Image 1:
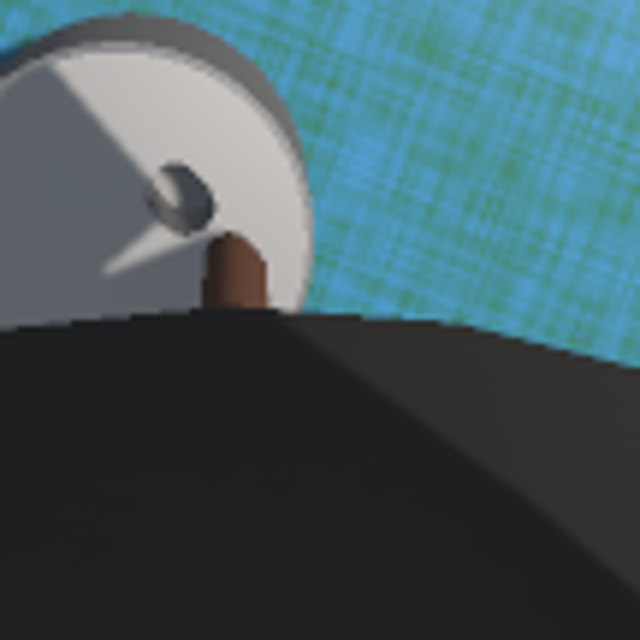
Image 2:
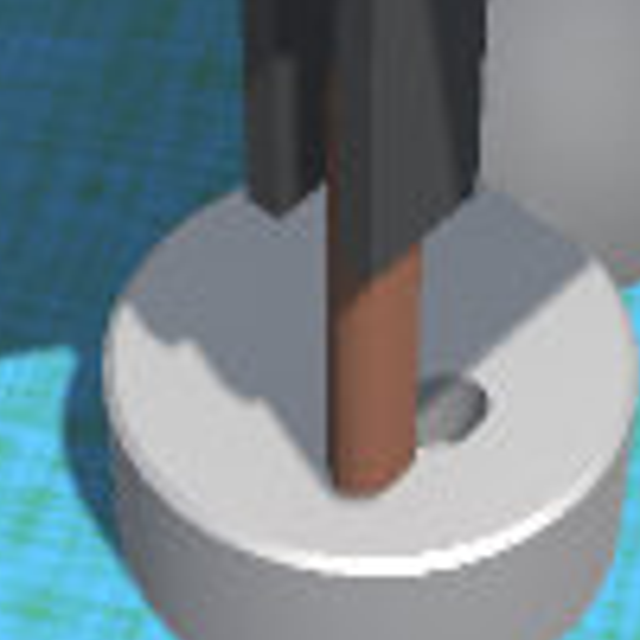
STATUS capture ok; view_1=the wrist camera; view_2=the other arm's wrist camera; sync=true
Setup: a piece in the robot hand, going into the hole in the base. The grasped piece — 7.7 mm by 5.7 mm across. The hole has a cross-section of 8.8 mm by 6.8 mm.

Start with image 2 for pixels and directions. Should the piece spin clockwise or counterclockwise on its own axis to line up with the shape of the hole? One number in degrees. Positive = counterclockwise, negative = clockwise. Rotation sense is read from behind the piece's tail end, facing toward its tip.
-1

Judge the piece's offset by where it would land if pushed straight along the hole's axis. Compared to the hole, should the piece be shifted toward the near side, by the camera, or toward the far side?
Toward the far side, 7.3 mm.

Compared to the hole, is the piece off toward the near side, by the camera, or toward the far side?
Toward the near side, 7.3 mm.

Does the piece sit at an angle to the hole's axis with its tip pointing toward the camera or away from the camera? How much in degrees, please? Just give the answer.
0 degrees

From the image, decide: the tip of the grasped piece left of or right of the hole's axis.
left
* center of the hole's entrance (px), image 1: (180, 199)
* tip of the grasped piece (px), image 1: (235, 264)
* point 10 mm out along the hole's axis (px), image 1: (176, 227)
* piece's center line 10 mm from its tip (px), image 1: (235, 296)
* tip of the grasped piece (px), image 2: (371, 462)
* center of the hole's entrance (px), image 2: (440, 411)
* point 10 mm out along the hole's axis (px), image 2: (443, 333)
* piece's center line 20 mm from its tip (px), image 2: (373, 299)
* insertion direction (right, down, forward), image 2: [0.02, 0.57, 0.82]
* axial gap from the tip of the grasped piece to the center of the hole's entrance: 2.3 mm
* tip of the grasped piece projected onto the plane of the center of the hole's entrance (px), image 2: (371, 479)
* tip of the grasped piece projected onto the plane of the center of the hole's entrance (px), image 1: (235, 257)
